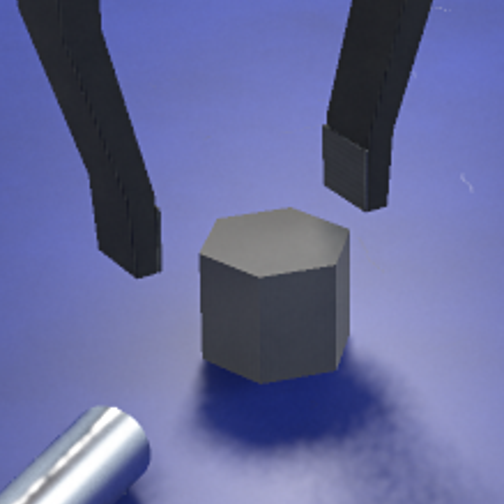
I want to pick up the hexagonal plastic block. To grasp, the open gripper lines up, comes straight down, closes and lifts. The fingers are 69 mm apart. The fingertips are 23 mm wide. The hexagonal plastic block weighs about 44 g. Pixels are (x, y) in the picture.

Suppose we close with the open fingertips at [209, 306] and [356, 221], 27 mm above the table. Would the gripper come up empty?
No
